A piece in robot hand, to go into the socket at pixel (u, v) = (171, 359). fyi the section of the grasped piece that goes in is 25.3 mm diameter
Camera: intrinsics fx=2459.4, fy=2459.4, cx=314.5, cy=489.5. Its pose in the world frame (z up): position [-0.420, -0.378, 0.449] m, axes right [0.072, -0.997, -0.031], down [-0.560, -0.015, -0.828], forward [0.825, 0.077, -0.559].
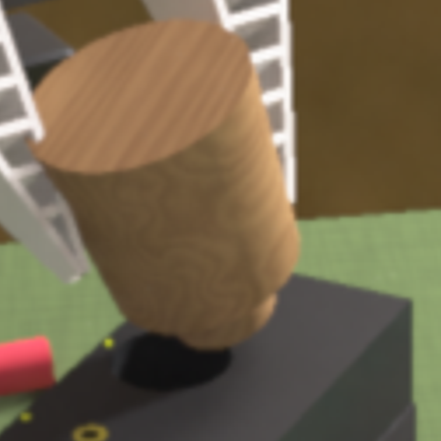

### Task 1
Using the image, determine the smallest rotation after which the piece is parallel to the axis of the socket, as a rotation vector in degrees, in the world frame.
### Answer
[13, 12, 0]
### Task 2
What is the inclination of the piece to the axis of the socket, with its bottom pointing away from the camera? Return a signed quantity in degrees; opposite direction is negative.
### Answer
10
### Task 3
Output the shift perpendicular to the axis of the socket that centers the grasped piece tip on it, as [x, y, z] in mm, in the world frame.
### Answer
[-8.6, 12.2, 0.0]
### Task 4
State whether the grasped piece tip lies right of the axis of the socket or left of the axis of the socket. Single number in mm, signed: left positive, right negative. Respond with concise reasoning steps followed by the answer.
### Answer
Bottom at (224, 313), socket at (171, 359)
Gap along the axis ≈ 7.5 mm
Pushed straight in, it lands at (226, 341)
Its miss has a component of 56.2 px right
Scale that way ≈ 4.23 px/mm
Offset = 56.2 / 4.23 = 13.3 mm
=> -13.3
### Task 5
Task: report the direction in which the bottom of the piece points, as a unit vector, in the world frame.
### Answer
[0.20, -0.22, -0.95]
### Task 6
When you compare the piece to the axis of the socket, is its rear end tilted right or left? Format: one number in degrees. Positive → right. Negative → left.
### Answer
-14
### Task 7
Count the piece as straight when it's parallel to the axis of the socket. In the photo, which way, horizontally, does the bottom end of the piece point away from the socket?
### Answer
Right
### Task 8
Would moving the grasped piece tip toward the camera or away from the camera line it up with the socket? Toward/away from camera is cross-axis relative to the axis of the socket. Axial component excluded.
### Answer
toward
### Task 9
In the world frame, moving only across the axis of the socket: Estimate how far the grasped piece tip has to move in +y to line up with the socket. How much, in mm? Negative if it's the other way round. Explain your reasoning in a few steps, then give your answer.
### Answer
Move right ≈ -13.3 mm, along [0.15, -0.99, 0.00]
Move away from the camera ≈ -6.8 mm, along [0.99, 0.15, 0.00]
y: -13.3 × -0.99 + -6.8 × 0.15 = 12.1 mm
=> 12.1
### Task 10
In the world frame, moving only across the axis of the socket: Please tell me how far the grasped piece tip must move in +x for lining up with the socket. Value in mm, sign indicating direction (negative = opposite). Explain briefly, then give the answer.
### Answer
Move right ≈ -13.3 mm, along [0.15, -0.99, 0.00]
Move away from the camera ≈ -6.8 mm, along [0.99, 0.15, 0.00]
x: -13.3 × 0.15 + -6.8 × 0.99 = -8.7 mm
=> -8.7
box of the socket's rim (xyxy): [110, 328, 231, 391]
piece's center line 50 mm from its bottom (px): (158, 149)
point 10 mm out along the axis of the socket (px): (168, 322)
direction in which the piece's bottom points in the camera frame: [0.27, 0.68, 0.68]
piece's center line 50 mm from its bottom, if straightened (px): (213, 120)
